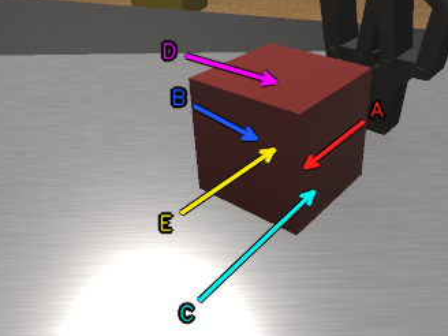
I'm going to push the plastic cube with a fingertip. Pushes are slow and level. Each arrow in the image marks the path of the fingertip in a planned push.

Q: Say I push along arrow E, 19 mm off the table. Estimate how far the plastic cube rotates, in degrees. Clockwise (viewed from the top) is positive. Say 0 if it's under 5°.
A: 0
